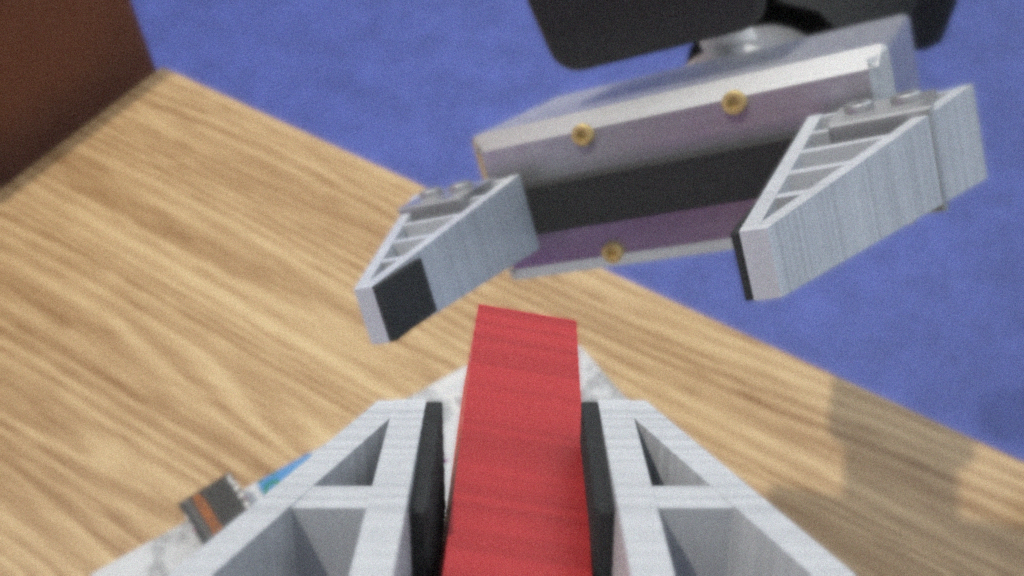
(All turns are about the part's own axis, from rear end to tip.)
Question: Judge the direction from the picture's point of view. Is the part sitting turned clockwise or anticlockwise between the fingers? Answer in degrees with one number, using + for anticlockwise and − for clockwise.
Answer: -10

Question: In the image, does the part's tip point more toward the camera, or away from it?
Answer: Away
